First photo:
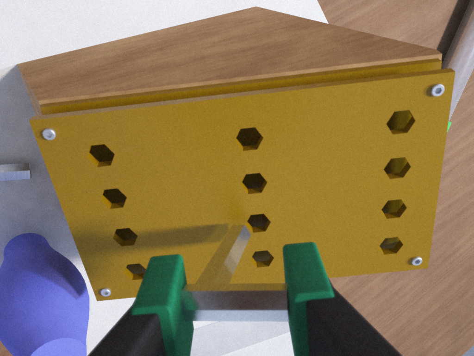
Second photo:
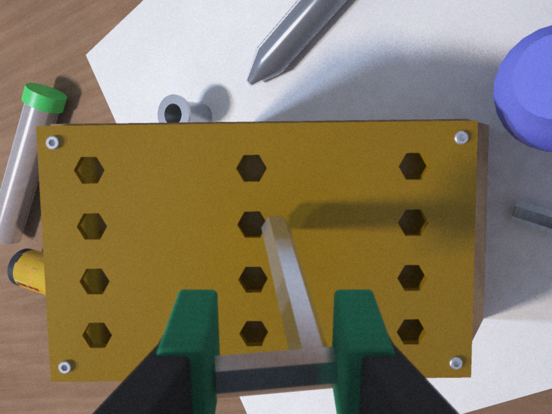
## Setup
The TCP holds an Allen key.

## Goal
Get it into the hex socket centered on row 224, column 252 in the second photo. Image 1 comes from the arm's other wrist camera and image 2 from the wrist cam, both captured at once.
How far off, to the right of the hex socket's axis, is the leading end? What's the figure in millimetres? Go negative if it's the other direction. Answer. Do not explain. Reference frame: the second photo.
7.6
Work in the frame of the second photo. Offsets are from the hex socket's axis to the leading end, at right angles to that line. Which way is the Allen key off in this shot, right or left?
It's off to the right.
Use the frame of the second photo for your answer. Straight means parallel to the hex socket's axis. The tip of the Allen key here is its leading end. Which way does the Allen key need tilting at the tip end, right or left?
Right
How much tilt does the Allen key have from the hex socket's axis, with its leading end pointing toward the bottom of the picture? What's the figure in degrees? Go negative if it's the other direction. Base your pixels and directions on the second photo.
-23
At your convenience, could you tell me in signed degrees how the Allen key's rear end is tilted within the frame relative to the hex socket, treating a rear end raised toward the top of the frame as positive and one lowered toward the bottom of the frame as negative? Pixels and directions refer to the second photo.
-23°
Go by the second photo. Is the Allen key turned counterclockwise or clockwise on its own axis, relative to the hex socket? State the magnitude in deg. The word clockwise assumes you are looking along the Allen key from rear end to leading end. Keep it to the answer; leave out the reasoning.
1° clockwise
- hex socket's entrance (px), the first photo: [258, 223]
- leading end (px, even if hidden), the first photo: [239, 234]
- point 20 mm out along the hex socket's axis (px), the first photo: [261, 257]
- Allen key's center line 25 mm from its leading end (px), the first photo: [228, 255]
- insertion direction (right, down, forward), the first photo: [-0.03, -0.52, 0.85]
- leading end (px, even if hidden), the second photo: [275, 225]
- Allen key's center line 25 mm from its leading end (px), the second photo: [287, 271]
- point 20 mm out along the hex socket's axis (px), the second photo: [249, 233]
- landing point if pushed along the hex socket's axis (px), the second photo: [275, 223]
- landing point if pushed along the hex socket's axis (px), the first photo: [239, 225]
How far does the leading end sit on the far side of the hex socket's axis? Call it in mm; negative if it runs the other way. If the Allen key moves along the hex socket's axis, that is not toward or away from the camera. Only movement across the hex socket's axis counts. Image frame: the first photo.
0.5
